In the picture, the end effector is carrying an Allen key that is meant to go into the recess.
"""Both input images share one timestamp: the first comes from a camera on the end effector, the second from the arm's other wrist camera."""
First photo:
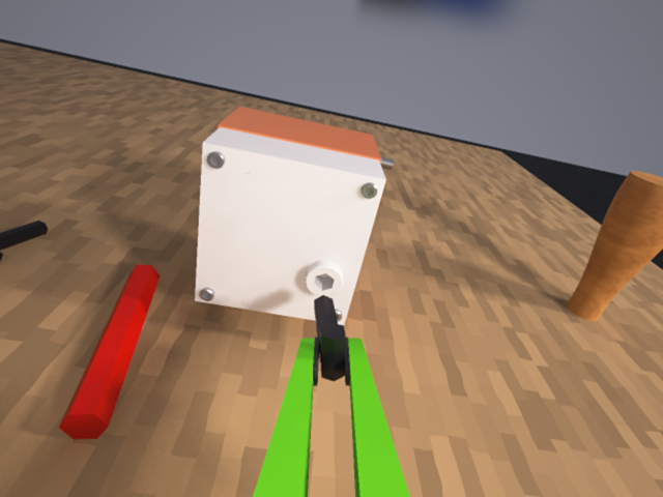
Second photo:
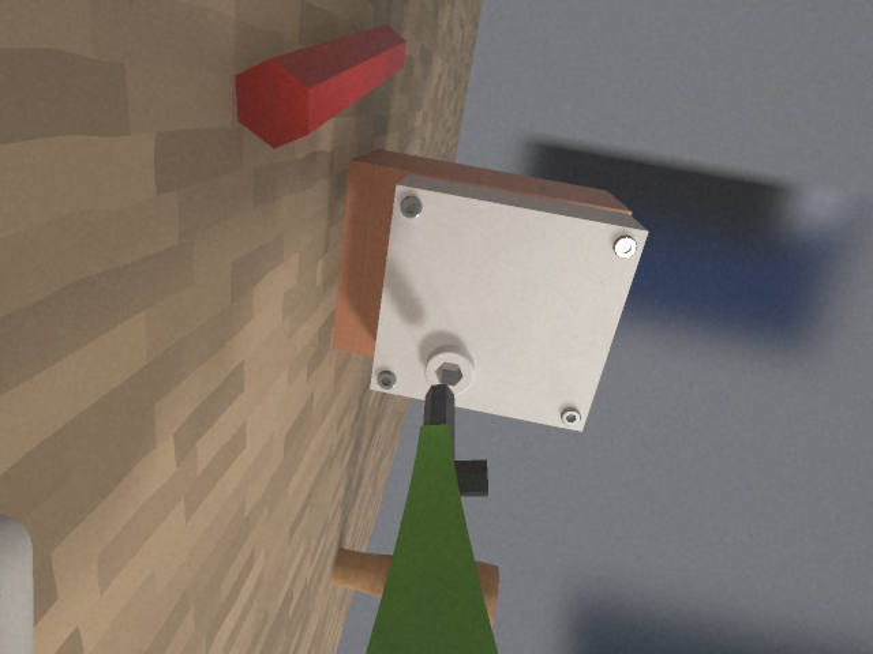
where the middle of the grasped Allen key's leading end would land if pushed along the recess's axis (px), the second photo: (443, 373)
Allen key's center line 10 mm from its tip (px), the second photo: (439, 414)
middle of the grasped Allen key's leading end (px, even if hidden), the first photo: (323, 303)
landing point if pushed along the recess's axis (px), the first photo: (323, 285)
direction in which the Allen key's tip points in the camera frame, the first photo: [-0.10, -0.41, 0.90]
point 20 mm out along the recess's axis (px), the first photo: (323, 310)
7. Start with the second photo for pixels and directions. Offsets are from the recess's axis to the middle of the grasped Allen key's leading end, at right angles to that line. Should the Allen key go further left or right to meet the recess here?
right
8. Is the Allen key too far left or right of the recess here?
left
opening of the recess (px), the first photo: (323, 282)
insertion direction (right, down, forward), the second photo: [0.11, -0.39, 0.91]
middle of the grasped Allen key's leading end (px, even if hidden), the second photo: (439, 393)
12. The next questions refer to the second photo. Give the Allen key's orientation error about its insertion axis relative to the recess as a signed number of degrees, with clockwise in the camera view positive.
-12°
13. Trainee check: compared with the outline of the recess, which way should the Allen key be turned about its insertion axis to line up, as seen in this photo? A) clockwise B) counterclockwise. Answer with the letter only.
A
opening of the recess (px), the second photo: (449, 374)
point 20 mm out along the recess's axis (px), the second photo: (443, 406)
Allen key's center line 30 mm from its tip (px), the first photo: (330, 351)
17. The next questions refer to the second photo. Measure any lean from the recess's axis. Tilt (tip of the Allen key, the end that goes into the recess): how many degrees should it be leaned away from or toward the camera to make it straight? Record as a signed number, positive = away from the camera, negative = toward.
5°
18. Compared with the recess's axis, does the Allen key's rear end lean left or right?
right
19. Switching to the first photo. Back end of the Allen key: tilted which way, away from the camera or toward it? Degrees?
Toward the camera, 5°
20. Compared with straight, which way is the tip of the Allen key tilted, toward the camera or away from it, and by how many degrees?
Away from the camera, 5°
